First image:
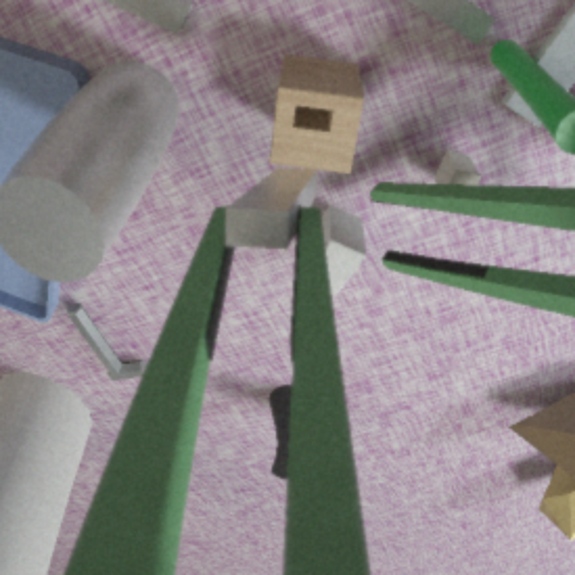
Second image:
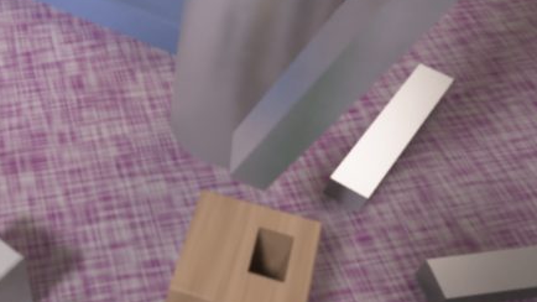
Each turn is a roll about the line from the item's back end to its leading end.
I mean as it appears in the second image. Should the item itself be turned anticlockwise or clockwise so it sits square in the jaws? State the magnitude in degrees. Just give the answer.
1° anticlockwise
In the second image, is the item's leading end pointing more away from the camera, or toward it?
Away
